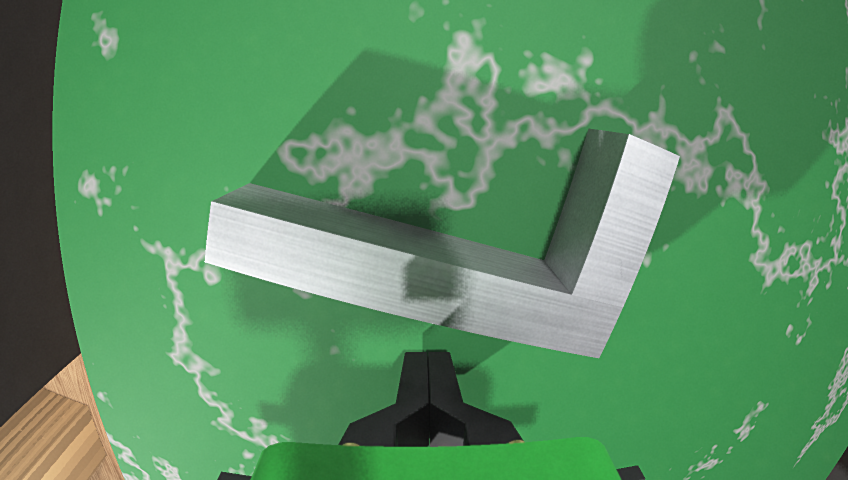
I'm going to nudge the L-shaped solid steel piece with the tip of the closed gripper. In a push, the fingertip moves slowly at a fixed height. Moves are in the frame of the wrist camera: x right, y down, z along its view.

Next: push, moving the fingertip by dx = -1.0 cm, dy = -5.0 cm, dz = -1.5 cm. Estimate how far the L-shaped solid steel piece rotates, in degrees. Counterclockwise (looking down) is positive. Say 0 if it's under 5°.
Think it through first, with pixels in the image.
The push goes from (427, 373) to (393, 227).
In the image, it goes mostly up.
The center of mass is at (472, 253). Projected to the push's height, it's at (469, 243).
The push's line passes left of the center of mass.
Pushing up, left of the center of mass, turns it clockwise.
Answer: -25

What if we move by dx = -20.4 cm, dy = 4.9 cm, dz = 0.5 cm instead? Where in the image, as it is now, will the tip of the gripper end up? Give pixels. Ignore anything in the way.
(41, 419)
